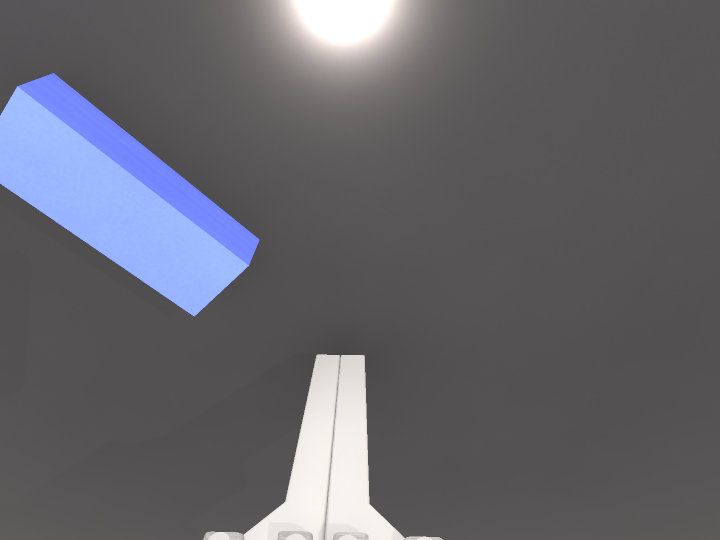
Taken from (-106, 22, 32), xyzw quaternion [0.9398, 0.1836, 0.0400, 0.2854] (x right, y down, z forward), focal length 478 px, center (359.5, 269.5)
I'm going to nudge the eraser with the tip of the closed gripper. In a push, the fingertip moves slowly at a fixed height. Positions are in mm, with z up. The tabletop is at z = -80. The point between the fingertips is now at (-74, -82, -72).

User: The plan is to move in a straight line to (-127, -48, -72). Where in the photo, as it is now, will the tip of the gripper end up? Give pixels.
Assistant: (190, 229)

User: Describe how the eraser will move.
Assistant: It slides, and turns counterclockwise by about 15° (seen from above).

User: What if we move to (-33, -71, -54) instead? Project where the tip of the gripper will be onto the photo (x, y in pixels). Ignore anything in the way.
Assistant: (488, 441)
